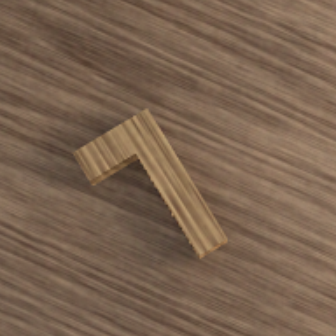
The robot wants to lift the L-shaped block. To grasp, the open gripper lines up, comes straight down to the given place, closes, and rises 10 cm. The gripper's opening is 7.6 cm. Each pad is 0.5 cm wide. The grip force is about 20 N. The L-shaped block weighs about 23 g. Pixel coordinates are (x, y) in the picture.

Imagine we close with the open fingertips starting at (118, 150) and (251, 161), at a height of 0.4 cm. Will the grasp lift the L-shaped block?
No.
